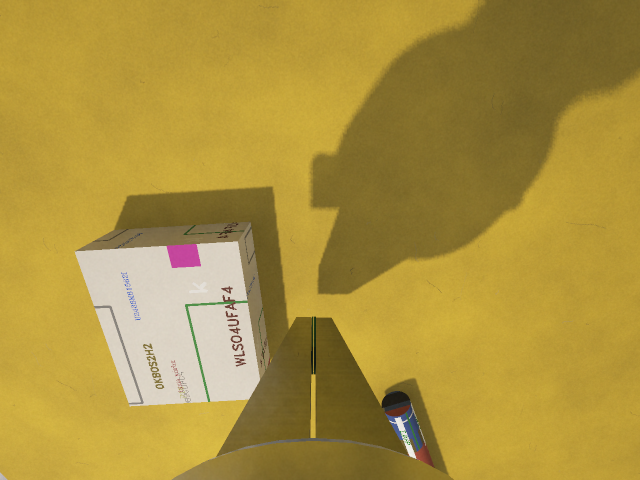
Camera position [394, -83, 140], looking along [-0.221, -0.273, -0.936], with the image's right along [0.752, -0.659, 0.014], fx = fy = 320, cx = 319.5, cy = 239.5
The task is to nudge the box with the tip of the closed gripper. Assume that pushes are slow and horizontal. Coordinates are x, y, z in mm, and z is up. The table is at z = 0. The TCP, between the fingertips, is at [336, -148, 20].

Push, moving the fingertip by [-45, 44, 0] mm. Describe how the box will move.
It slides along with almost no turn.

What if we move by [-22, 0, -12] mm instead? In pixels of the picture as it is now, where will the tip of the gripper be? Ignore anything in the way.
[280, 339]

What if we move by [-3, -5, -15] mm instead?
[316, 320]
